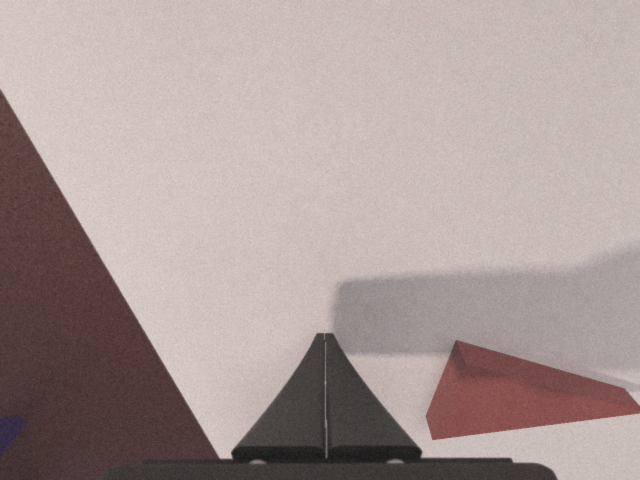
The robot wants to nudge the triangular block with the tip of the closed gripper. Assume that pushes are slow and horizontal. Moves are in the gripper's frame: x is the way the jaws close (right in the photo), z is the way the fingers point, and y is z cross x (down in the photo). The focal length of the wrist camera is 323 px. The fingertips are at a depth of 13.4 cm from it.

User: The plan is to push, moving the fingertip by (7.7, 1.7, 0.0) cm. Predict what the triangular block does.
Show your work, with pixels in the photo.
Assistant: The push goes from (324, 337) to (499, 363).
In the photo, it goes mostly right.
The center of mass is at (507, 395).
The push's line passes above the center of mass.
Pushing right, above the center of mass, turns it clockwise.
Answer: It slides, and turns clockwise by about 20° (seen from above).
